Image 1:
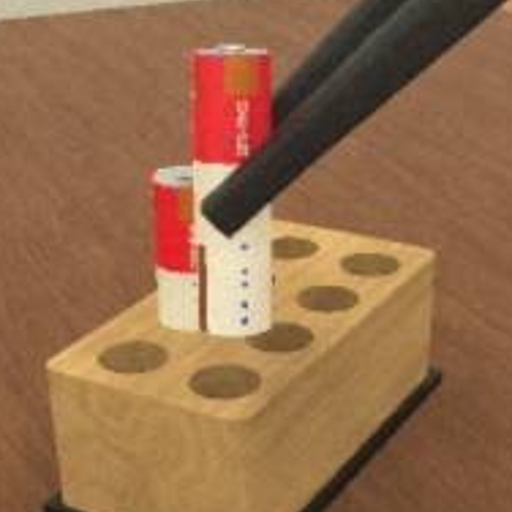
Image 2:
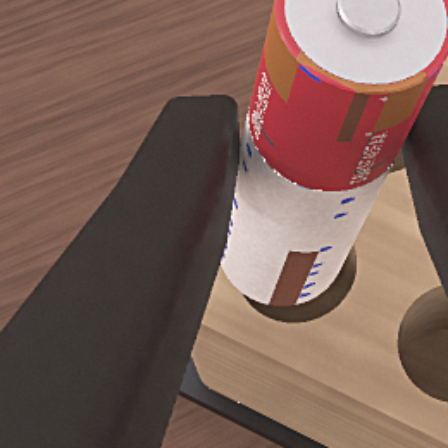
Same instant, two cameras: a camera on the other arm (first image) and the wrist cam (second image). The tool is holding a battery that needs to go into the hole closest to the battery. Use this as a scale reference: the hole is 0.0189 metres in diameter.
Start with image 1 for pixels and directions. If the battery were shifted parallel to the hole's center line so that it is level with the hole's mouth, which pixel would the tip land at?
(236, 384)
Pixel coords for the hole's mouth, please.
(225, 381)
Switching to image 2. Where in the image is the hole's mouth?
(297, 264)
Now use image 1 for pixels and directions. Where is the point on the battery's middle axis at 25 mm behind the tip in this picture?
(233, 225)
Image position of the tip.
(234, 326)
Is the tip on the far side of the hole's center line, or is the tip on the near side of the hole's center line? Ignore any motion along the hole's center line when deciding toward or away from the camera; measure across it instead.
Near side
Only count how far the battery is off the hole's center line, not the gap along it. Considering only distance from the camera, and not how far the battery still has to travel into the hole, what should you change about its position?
Move it farther from the camera
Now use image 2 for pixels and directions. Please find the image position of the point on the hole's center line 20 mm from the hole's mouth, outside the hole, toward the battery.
(292, 215)
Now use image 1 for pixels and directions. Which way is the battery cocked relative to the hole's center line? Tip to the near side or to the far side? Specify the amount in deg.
10.0° to the near side
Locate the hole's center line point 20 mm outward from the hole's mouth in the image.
(222, 309)
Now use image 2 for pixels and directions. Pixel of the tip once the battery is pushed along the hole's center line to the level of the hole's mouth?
(286, 283)
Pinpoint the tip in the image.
(282, 245)
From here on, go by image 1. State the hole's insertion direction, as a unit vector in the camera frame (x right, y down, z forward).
[0.02, 0.87, 0.50]
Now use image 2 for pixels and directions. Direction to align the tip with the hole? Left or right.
Right
